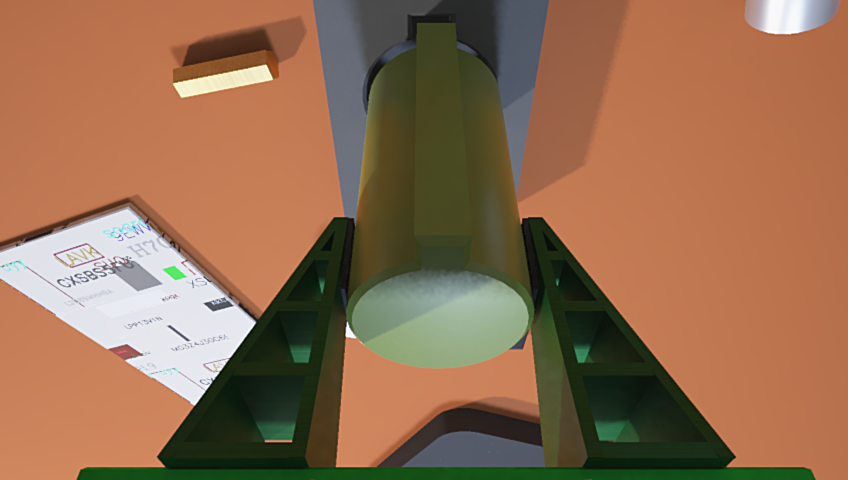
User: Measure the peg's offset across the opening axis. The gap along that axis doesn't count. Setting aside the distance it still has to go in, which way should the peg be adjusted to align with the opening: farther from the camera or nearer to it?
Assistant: Farther
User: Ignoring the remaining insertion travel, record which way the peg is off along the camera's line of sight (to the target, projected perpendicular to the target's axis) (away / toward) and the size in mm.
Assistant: Toward, 2 mm
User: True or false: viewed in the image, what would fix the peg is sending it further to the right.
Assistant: False
